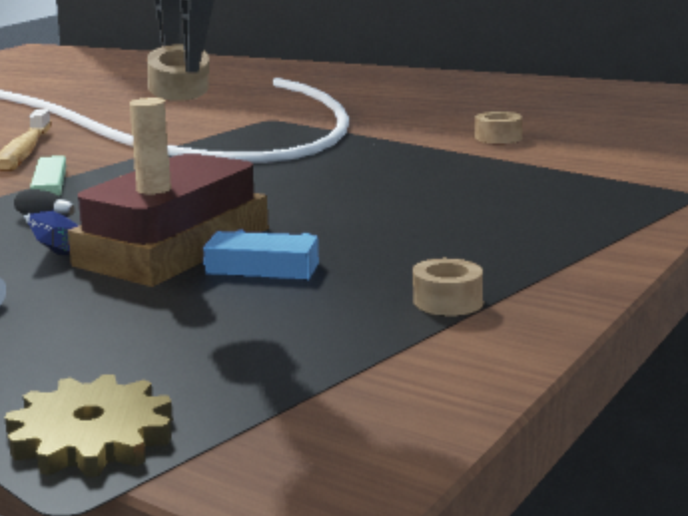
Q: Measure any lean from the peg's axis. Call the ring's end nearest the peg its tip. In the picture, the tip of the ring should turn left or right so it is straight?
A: right

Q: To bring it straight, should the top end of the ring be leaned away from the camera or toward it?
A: Lean it 17 degrees away from the camera.

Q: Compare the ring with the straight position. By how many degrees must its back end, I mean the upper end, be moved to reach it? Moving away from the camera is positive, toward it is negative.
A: +17°

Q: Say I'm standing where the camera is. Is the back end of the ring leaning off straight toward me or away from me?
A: Toward

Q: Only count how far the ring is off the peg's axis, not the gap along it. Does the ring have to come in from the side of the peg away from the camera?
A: No

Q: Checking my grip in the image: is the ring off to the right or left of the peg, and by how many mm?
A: Right, 14.5 mm

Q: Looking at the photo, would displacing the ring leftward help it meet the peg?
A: Yes

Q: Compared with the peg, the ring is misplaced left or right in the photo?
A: Right
